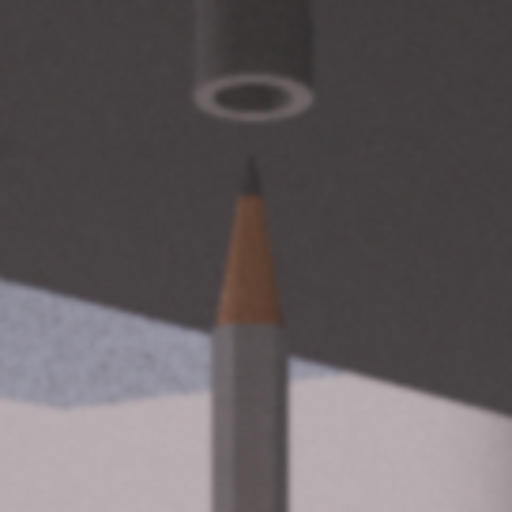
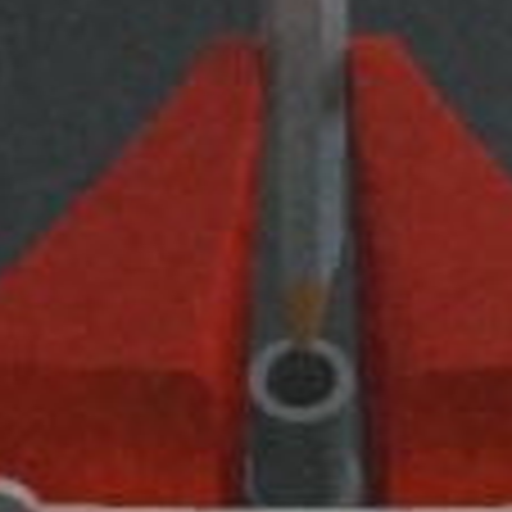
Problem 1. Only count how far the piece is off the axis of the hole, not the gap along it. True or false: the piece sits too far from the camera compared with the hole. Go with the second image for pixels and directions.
False
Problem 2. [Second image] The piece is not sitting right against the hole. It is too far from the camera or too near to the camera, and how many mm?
Too near to the camera, by 6.7 mm.
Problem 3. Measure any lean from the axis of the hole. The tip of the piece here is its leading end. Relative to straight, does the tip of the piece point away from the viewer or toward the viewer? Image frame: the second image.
toward
